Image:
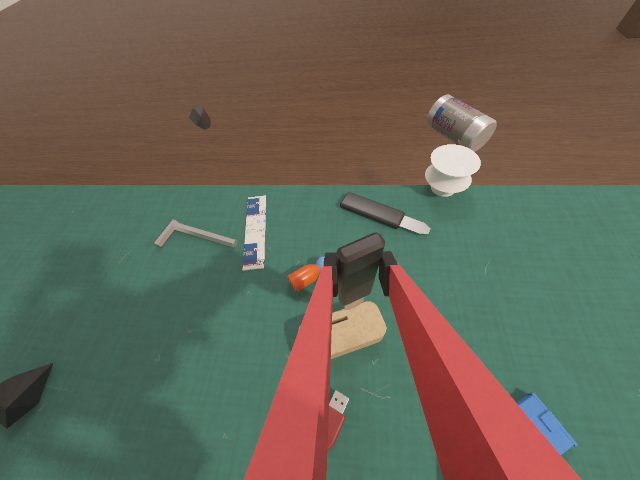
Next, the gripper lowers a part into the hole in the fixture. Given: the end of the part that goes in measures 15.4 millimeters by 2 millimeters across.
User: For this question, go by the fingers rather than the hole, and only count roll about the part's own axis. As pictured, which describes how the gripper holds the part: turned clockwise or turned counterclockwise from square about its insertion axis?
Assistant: It's held turned counterclockwise from square.
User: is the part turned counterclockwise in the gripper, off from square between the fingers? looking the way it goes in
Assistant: yes
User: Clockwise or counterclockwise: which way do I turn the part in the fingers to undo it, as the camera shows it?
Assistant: clockwise
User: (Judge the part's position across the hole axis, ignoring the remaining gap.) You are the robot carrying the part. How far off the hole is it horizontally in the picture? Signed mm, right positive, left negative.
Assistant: +12 mm
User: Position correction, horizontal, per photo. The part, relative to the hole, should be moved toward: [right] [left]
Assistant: Left
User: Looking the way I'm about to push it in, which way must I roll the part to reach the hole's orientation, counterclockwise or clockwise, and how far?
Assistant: Clockwise, 6.3°.
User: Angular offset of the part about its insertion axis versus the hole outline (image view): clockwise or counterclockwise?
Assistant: counterclockwise
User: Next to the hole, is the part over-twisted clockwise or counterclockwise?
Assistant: counterclockwise
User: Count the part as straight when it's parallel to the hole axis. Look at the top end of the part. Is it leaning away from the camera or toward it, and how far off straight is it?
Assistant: Toward the camera, 3.1 degrees
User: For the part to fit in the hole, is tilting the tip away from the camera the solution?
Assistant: No
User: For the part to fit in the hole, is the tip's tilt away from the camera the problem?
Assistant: Yes
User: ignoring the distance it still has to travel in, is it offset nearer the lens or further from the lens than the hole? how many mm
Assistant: further from the lens, 4 mm
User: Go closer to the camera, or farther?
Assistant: Closer.
